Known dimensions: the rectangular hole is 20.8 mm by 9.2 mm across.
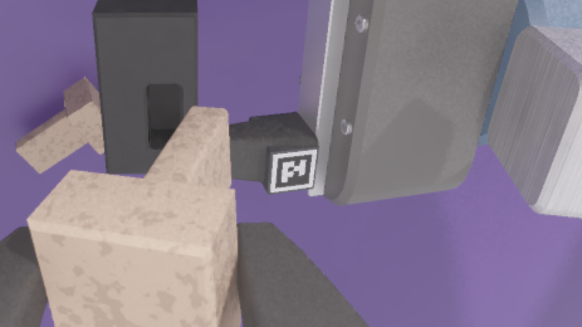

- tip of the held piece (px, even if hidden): (211, 145)
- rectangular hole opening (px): (163, 119)
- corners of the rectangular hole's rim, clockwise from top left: (145, 85), (180, 85), (180, 150), (148, 151)
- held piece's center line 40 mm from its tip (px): (145, 270)
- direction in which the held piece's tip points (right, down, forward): [0.29, -0.44, 0.85]
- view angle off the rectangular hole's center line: 29 degrees
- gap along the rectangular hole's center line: 28 mm
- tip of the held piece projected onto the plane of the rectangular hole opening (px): (206, 91)
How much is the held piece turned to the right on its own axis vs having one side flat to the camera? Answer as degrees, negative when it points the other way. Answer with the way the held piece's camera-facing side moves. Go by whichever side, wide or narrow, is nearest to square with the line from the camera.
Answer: -27
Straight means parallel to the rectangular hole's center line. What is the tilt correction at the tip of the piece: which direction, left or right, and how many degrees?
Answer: Left, 19°
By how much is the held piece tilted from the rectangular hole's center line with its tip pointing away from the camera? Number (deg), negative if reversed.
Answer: 0
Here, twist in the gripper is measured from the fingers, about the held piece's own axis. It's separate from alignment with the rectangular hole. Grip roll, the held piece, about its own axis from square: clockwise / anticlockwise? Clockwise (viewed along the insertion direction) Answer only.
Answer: anticlockwise
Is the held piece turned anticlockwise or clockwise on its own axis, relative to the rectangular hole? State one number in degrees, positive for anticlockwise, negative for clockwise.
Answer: 4
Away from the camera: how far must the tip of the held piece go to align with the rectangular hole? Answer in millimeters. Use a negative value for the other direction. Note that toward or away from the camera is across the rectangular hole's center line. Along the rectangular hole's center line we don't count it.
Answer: 8
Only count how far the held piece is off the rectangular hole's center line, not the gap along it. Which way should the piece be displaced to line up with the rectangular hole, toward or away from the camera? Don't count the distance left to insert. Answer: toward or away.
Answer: away
